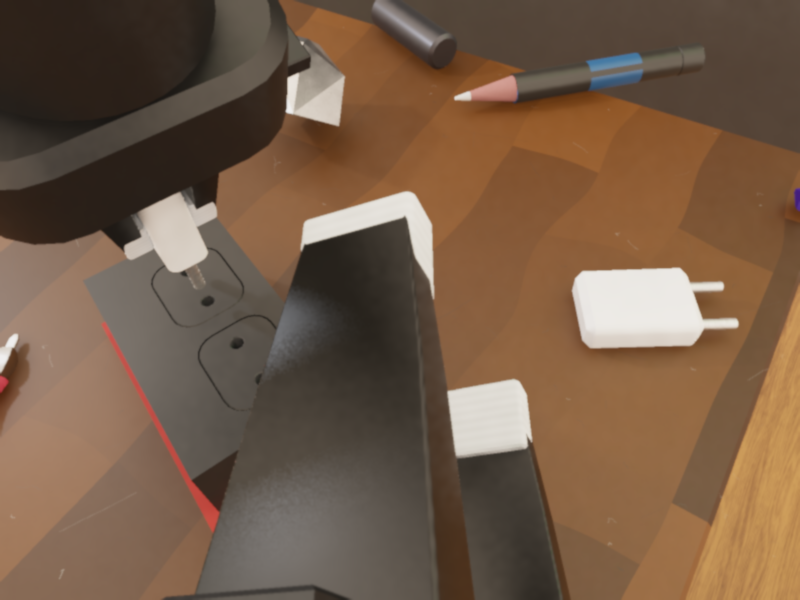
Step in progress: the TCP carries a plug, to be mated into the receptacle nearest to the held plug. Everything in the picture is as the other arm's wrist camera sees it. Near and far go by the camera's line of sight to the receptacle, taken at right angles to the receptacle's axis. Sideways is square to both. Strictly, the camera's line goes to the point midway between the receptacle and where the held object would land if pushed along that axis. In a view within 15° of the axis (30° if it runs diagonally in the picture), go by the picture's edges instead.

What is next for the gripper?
It's lined up and straight, so guide it straight in.
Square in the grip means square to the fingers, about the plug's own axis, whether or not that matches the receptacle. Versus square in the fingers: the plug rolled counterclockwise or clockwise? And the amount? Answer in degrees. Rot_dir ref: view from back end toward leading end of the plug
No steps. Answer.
0 degrees
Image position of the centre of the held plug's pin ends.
(189, 270)
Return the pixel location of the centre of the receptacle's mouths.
(197, 285)
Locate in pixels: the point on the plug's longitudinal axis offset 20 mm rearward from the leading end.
(171, 234)
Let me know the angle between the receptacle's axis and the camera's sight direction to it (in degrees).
44
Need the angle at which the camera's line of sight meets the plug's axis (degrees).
45
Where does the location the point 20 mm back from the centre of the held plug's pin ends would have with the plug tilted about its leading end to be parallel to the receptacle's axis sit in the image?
(171, 234)
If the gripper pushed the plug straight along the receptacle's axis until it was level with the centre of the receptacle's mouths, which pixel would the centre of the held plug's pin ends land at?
(197, 285)
